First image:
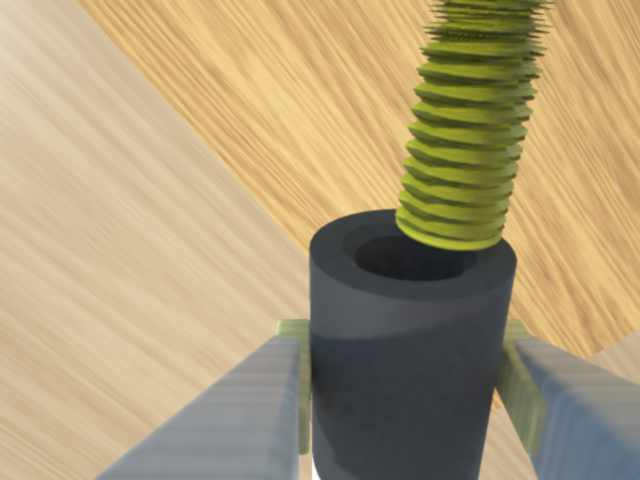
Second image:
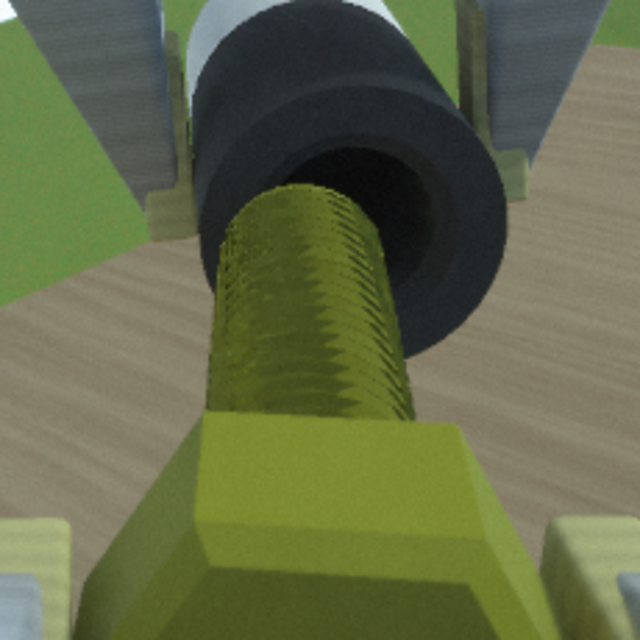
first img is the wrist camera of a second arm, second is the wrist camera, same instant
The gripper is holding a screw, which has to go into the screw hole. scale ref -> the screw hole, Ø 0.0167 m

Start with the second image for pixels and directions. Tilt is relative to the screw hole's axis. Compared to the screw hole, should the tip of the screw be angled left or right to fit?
Left.

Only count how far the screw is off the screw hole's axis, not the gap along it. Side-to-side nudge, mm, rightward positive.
5.5 mm

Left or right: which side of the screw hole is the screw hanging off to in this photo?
left

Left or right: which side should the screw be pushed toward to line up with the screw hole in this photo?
right

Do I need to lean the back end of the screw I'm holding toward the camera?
No.

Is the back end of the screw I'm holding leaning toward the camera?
Yes.

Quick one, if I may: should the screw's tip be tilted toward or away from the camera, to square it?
Toward
